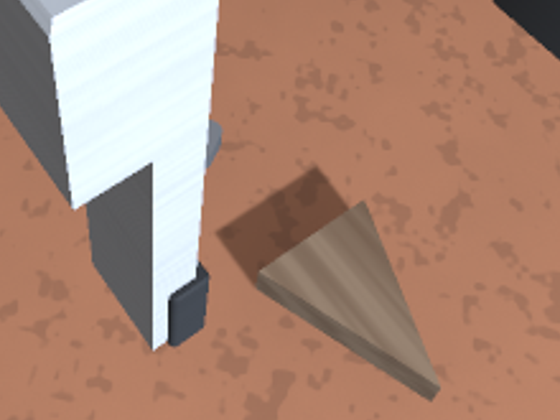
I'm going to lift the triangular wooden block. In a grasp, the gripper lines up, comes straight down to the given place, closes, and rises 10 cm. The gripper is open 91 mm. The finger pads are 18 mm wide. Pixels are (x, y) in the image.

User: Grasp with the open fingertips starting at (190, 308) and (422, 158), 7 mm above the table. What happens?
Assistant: It's held firmly, and lifts cleanly.
